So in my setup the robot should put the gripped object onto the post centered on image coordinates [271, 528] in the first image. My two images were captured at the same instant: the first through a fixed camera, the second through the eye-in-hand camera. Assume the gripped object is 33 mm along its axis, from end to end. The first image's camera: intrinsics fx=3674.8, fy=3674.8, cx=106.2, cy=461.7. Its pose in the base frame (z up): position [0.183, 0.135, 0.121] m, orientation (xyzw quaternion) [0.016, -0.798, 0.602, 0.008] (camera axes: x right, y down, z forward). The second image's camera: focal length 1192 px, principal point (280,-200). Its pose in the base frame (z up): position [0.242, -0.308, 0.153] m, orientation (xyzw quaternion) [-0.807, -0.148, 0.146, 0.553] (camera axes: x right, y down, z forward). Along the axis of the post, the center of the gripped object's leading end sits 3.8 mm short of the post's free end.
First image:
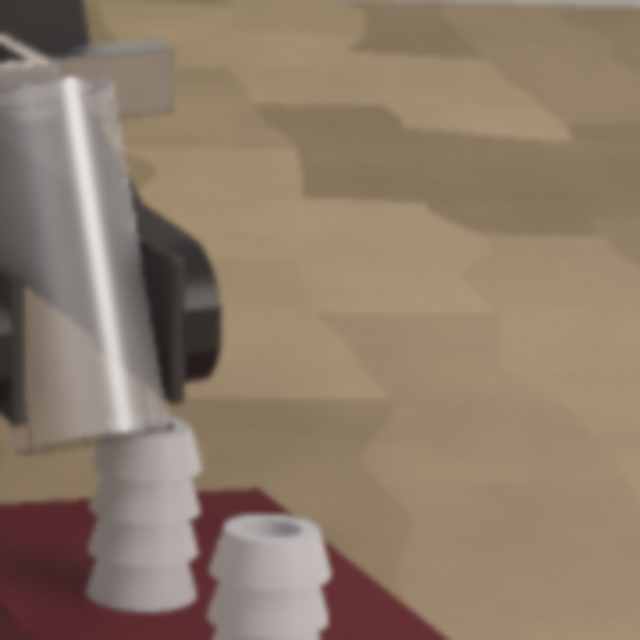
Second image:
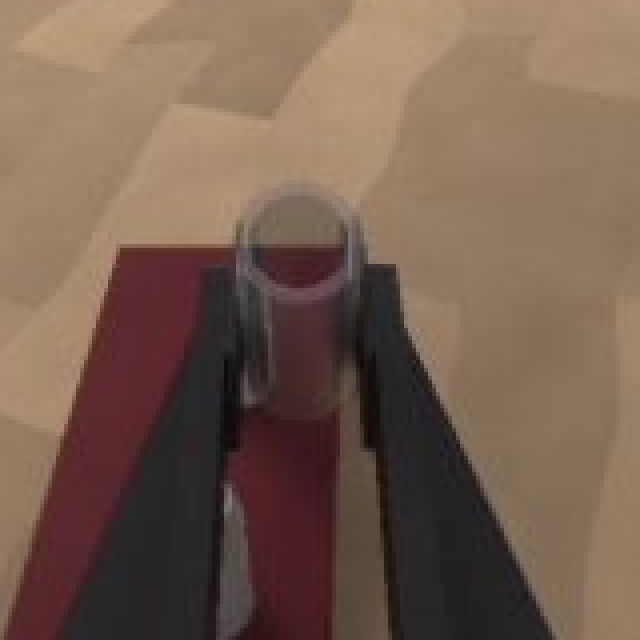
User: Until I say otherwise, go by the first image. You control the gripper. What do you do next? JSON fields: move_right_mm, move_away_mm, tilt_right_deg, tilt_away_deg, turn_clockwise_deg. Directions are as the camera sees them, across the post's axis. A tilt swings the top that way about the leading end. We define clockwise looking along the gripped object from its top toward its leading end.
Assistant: {"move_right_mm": 17.1, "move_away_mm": -13.0, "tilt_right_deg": 11, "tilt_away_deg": -19, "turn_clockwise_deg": 0}
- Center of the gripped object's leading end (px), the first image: (90,442)
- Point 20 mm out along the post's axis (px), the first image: (282,315)
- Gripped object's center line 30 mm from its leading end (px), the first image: (40,130)
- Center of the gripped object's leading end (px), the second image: (300,364)
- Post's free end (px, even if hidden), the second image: (231,287)
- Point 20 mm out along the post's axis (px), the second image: (220,177)
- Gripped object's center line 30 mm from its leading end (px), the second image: (298,254)
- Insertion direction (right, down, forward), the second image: [0.07, 0.94, 0.35]
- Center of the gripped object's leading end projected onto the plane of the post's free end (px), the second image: (301,385)
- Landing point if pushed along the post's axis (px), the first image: (89,481)
